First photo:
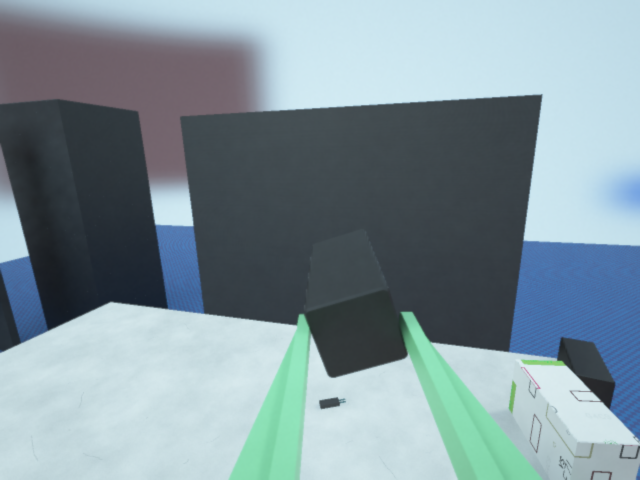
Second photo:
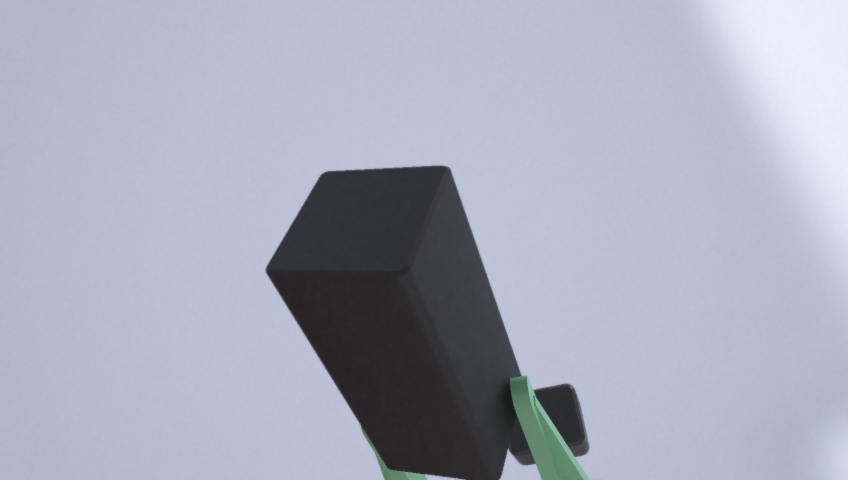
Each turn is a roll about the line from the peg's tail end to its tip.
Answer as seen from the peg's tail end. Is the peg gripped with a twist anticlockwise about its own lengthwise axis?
yes
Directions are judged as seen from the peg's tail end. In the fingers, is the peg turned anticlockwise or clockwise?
anticlockwise
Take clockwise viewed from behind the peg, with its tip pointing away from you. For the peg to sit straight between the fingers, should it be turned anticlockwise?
no
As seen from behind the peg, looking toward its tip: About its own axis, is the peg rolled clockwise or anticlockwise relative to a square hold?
anticlockwise
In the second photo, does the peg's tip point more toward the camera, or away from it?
toward
